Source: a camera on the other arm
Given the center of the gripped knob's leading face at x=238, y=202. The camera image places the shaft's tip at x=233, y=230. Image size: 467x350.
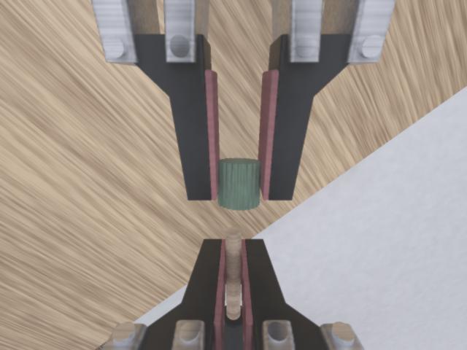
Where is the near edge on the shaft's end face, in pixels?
x=233, y=234
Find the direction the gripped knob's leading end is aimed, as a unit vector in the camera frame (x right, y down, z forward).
[-0.02, 0.98, 0.22]
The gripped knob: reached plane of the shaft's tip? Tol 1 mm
No
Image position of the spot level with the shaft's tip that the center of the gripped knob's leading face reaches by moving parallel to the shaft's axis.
x=238, y=229
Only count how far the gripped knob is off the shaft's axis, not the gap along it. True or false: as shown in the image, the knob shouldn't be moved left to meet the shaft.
False
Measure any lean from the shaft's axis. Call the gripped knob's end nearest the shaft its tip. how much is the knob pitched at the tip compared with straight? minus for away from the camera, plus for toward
+7°
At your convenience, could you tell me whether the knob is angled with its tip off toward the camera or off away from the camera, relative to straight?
Toward
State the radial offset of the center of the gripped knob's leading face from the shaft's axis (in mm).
2.0
